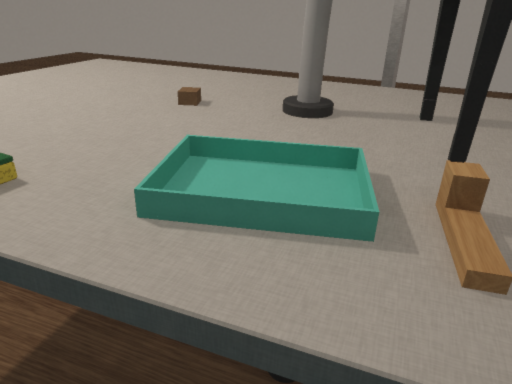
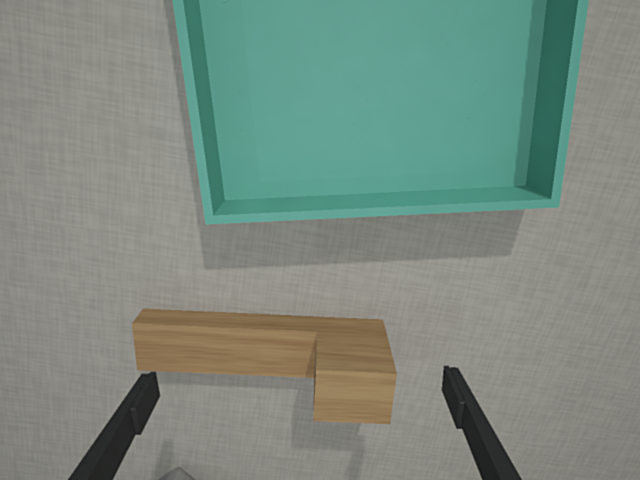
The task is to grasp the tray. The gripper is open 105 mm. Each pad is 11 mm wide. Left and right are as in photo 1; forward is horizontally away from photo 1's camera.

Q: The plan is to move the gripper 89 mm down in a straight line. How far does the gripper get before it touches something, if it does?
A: About 83 mm
